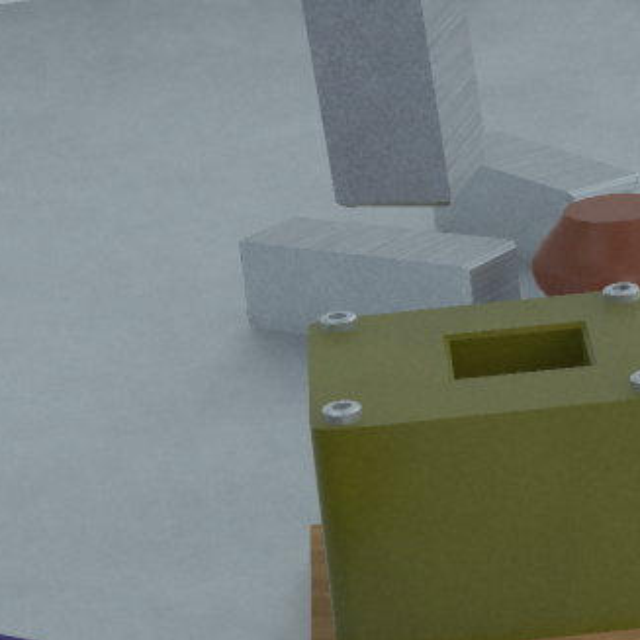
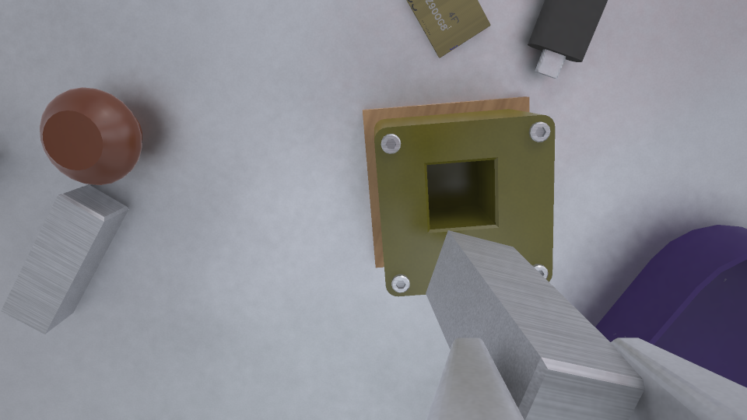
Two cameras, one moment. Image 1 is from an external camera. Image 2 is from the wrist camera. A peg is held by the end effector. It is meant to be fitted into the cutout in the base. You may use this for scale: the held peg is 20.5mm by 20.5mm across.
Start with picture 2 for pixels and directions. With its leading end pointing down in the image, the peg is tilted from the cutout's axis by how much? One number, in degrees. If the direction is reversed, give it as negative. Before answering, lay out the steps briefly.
Leading end at (468,268)
50 mm back along its center line: (540,373)
If it were straight, that would be at (517,364)
The difference has a component of 9.7 px down in the image
At about 4.54 px/mm, that's 9.7 / 4.54 = 2.1 mm
Its rear end leans asin(2.1 / 50) = 2° that way, so its leading end points up in the image
Answer: -2

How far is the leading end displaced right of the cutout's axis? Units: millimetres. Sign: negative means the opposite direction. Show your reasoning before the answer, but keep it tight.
Leading end at (468,268), cutout at (462,195)
Gap along the axis ≈ 29.5 mm
Pushed straight in, it lands at (452,237)
Its miss has a component of 8.1 px left
Scale that way ≈ 2.84 px/mm
Offset = 8.1 / 2.84 = 2.9 mm
Answer: -2.9

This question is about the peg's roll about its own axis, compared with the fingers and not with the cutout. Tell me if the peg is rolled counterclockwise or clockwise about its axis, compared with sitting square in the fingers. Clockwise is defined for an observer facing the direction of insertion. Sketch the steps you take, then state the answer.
Across its leading end, its midline runs from (457,295) to (478,240)
Square in the fingers, that would run from (466,296) to (469,240)
So it's rolled about 17° clockwise
Answer: clockwise

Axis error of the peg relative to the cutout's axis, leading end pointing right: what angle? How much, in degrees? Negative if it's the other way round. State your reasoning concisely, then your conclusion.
Leading end at (468,268)
50 mm back along its center line: (540,373)
If it were straight, that would be at (517,364)
The difference has a component of 24.4 px right
At about 5.13 px/mm, that's 24.4 / 5.13 = 4.8 mm
Its rear end leans asin(4.8 / 50) = 6° that way, so its leading end points left
Answer: -6

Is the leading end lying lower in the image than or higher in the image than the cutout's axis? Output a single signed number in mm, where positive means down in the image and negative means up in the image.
15.2

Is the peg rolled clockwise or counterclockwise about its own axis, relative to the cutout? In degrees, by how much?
21 deg clockwise

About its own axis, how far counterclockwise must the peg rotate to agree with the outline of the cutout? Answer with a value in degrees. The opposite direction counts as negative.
21
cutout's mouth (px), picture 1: (518,349)
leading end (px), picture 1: (413,186)
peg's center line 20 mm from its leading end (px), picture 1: (396,73)
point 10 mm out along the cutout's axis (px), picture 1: (513,294)
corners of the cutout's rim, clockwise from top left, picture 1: (448,336), (580,322), (591,363), (454,377)
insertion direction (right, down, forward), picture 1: [0.07, 0.92, 0.38]
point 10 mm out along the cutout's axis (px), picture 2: (467,202)
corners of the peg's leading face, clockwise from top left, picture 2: (449,233), (506,248), (485,301), (429,288)
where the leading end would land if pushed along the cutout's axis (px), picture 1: (431,351)

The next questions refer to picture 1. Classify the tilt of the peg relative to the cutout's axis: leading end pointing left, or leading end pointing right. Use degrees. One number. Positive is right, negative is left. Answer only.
3

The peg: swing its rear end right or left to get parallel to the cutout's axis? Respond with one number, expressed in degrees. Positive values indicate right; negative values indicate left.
3

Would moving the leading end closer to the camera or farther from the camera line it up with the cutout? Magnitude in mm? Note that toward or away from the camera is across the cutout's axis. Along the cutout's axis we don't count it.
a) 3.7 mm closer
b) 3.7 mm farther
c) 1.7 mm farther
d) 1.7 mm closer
a
